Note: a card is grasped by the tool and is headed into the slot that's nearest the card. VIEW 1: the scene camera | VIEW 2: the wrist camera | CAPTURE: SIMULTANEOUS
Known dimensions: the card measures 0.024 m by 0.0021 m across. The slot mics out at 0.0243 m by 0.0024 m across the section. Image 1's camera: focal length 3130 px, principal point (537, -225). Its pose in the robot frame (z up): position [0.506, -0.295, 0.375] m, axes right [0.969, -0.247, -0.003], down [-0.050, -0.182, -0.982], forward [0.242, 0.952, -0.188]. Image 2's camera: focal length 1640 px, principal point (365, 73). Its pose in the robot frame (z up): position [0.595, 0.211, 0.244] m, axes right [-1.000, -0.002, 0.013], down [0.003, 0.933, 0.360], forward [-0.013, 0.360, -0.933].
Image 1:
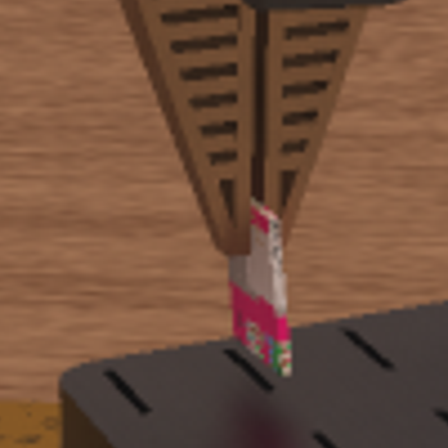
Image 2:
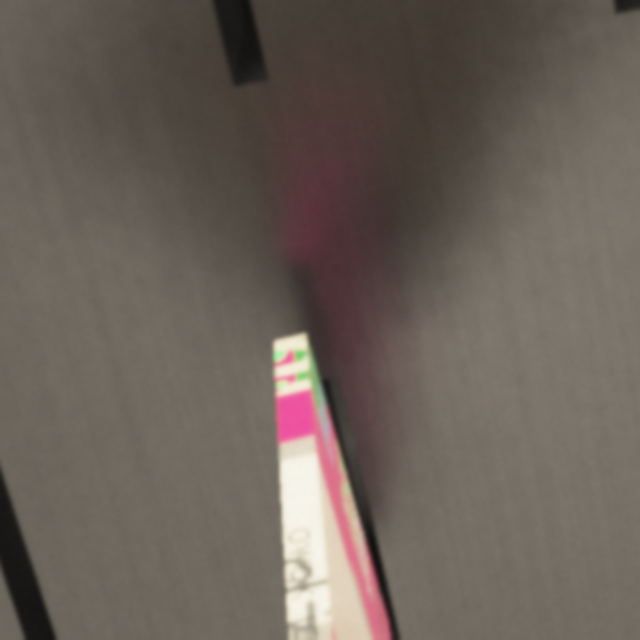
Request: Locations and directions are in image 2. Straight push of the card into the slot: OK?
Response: Not yet. Tilt the card's rear end 4° to the left, pivoting on its leading end. Shift the card 1.6 mm to the right and 6.9 mm away from the viewer. Then push it straight in.
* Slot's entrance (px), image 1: (249, 369)
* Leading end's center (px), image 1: (262, 355)
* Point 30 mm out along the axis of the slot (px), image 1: (246, 224)
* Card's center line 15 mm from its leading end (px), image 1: (256, 282)
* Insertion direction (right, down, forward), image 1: [0.00, 0.98, 0.19]
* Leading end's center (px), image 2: (332, 485)
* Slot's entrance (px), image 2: (356, 521)
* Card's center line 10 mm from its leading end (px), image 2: (342, 579)
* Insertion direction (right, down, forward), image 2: [-0.01, -0.36, 0.93]
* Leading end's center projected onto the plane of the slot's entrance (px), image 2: (333, 440)
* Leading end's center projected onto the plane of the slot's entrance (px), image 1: (263, 382)
